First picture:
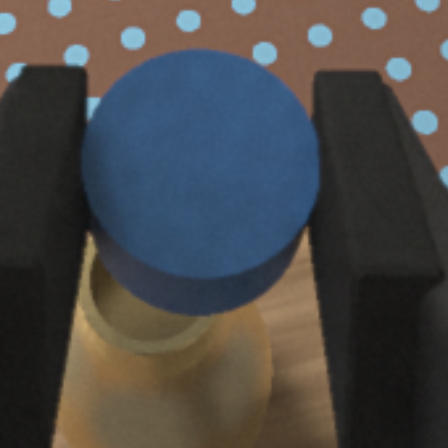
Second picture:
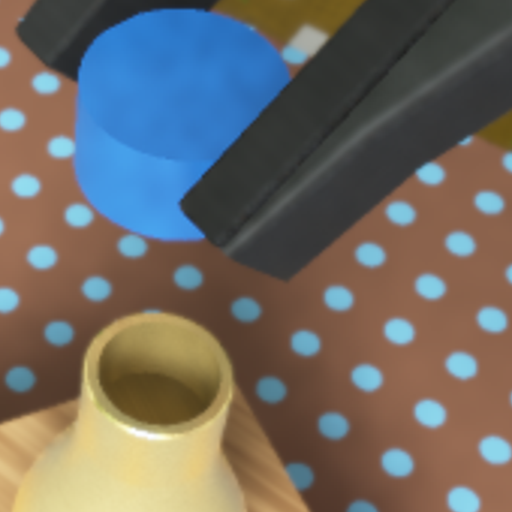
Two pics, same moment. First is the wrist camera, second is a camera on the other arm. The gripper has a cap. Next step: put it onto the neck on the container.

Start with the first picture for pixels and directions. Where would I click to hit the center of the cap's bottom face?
(196, 204)
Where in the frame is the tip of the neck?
(150, 277)
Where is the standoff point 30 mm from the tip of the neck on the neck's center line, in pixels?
(143, 200)
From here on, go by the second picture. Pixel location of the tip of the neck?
(159, 372)
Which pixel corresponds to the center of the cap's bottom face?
(173, 163)
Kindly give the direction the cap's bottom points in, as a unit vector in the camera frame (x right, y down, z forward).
[0.04, 0.62, 0.78]
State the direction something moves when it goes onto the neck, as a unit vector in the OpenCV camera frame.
[0.03, 0.60, 0.80]
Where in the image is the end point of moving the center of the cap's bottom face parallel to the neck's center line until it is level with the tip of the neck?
(146, 333)
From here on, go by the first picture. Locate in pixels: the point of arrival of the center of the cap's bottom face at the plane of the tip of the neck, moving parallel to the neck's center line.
(195, 296)
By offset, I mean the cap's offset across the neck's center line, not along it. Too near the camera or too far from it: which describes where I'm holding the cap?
Too near the camera.
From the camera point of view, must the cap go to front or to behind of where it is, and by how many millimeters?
To behind, 2.8 mm
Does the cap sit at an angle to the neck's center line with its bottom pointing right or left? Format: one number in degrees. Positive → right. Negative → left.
-2
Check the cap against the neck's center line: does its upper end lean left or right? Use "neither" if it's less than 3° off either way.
neither
